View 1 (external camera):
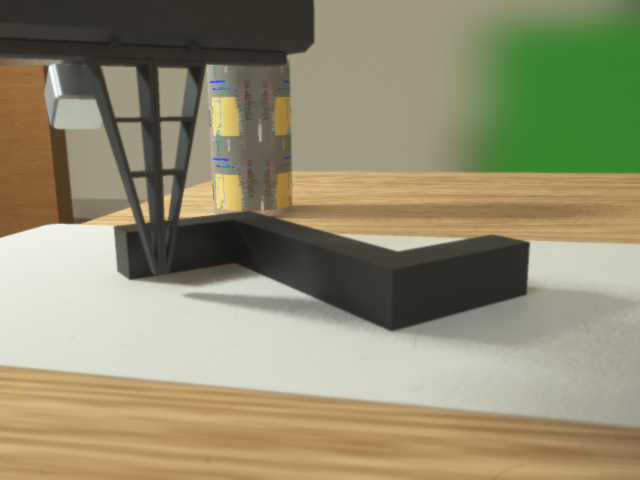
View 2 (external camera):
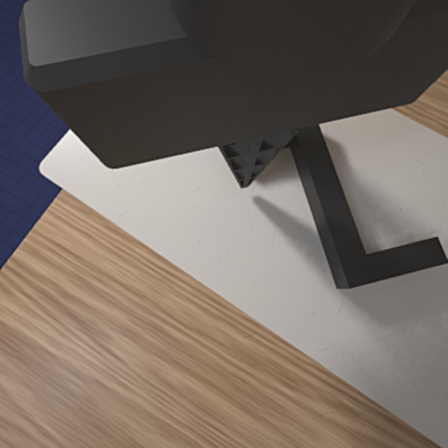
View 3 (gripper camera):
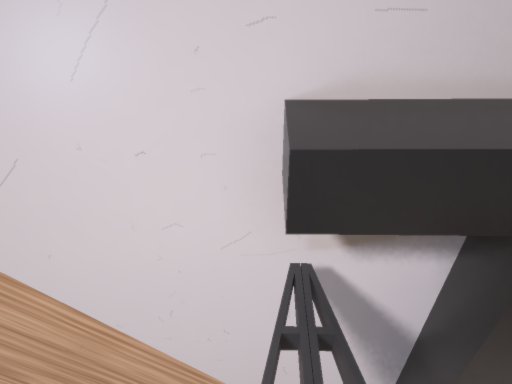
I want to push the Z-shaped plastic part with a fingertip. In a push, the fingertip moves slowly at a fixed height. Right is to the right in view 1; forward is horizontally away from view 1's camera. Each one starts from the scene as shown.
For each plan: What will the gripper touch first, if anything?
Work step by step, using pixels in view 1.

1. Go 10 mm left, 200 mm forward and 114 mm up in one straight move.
Path of the gripper's tip: (160, 273) to (205, 54)
Height above the table: 9 mm to 124 mm
Nothing is in the way.
Answer: Nothing

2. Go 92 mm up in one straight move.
Path of the gripper's tip: (160, 273) to (146, 68)
Height above the table: 9 mm to 101 mm
Nothing is in the way.
Answer: Nothing
